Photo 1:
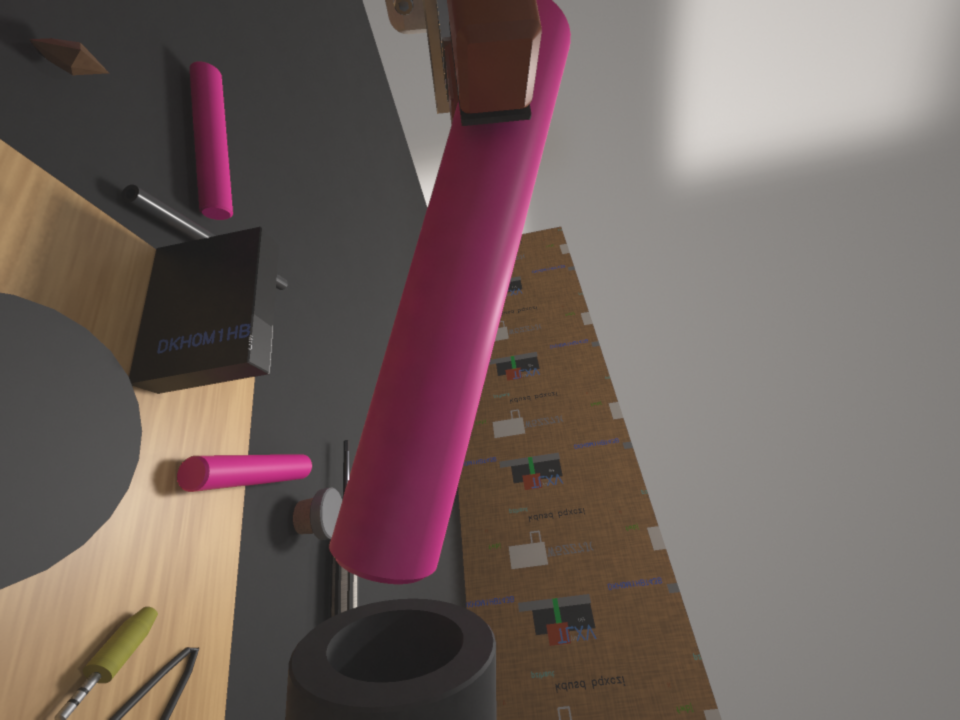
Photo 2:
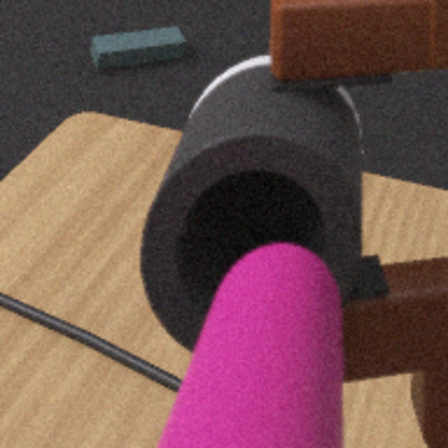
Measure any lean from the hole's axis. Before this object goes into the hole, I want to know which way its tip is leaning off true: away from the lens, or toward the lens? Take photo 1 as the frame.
Away from the lens
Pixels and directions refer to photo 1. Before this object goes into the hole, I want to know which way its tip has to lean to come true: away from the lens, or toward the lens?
Toward the lens
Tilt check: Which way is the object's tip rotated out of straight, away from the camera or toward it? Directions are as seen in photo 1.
The tip is rotated 4° away from the camera.
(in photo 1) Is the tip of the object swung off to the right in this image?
No.
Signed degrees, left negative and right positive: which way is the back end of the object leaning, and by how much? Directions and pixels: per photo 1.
+14°
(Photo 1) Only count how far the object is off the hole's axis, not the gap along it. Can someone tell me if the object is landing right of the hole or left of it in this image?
It's landing left of it.
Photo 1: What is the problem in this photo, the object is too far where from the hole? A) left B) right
A
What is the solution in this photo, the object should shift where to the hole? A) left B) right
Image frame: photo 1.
B
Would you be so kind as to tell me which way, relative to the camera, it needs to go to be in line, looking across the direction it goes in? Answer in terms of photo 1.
Away from the camera
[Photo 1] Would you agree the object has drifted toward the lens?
Yes
